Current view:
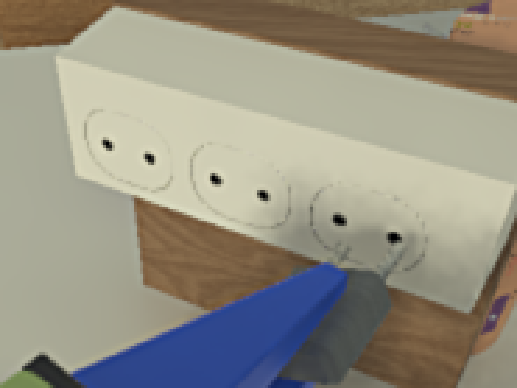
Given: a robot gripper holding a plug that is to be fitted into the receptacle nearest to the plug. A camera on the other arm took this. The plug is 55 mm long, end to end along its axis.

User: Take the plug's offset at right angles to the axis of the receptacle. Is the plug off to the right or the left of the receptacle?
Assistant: It's off to the right.
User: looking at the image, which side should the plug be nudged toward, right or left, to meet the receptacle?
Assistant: left
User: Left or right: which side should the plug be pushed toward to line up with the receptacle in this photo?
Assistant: left
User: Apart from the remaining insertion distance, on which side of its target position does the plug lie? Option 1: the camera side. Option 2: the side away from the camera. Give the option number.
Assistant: 1
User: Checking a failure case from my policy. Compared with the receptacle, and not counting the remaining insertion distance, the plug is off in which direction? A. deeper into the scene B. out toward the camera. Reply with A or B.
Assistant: B
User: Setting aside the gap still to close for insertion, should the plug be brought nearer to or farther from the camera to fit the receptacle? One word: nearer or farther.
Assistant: farther
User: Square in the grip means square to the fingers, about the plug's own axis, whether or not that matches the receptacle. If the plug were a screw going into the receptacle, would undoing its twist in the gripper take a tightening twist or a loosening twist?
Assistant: It would take a tightening twist of 25 degrees.
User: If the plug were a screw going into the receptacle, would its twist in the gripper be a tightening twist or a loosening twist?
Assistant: It would be a loosening twist of 25 degrees.
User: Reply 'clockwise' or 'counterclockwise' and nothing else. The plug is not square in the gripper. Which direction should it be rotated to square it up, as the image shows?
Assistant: clockwise
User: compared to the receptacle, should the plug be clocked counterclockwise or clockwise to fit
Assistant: clockwise
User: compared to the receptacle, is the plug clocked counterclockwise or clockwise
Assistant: counterclockwise
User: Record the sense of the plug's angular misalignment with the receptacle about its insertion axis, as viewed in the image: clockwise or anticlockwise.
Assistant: anticlockwise
